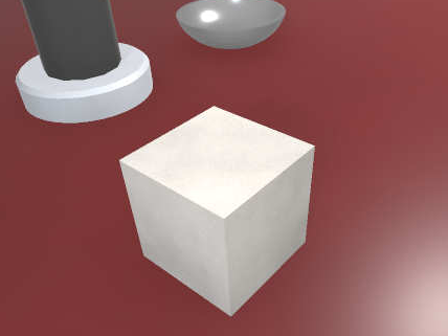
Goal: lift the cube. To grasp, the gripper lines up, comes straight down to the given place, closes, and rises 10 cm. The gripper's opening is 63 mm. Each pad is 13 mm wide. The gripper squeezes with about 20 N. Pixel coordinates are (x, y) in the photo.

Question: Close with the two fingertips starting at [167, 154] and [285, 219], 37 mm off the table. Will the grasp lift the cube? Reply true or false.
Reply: true
